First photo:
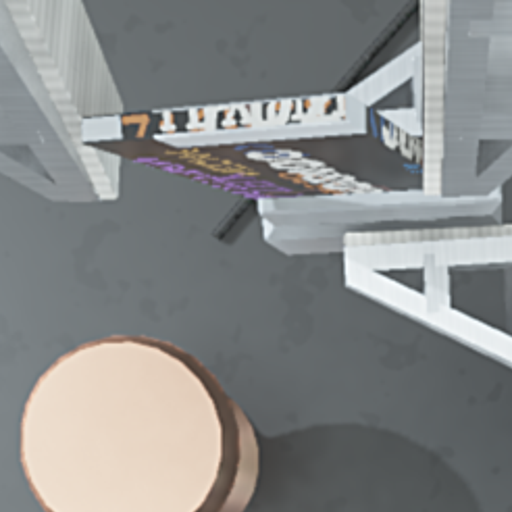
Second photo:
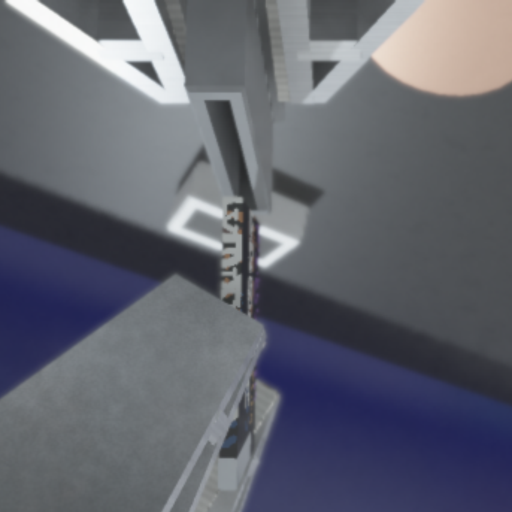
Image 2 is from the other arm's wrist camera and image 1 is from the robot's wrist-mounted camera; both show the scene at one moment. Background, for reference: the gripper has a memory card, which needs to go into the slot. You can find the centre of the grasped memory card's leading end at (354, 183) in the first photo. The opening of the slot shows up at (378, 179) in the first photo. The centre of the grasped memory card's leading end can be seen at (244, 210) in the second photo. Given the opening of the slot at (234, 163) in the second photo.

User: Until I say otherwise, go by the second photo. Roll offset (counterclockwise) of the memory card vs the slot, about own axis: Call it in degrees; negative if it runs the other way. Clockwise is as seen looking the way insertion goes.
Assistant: -2
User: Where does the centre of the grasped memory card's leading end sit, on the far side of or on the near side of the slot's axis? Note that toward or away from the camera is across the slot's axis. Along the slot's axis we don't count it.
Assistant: Far side
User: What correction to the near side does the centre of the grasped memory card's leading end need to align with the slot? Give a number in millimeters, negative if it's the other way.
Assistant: 2.5
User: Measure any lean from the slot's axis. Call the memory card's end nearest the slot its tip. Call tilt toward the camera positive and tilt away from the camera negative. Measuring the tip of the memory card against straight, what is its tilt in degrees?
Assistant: +19°
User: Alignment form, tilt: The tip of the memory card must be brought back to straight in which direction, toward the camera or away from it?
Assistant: The tip must be brought back 19° away from the camera.
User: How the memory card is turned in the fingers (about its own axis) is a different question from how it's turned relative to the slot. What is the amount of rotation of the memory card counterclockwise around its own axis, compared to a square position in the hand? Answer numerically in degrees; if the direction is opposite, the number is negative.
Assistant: 0
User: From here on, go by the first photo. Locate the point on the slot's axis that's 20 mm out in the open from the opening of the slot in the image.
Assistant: (374, 149)
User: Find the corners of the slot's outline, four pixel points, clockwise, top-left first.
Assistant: (270, 173), (485, 161), (486, 186), (272, 198)
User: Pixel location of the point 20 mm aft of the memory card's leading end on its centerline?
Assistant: (274, 148)
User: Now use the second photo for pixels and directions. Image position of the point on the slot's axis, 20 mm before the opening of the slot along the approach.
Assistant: (230, 326)
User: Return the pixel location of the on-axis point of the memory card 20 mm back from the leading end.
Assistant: (240, 375)
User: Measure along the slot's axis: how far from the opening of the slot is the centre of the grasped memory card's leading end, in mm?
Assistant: 4.7 mm
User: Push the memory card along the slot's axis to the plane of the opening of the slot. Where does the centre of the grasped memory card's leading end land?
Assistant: (245, 174)
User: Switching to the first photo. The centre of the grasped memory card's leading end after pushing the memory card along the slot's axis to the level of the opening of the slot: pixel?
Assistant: (356, 189)
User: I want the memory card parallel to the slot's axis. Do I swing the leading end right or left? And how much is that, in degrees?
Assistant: Left, 19°
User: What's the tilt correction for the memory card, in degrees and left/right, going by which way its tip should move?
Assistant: 19° left
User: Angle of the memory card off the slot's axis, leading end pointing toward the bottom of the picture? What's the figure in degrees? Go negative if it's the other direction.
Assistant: 1
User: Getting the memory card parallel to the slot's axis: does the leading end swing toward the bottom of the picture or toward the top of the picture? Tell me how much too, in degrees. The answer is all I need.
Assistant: Up, 1°
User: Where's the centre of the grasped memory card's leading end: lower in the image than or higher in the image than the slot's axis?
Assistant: Lower
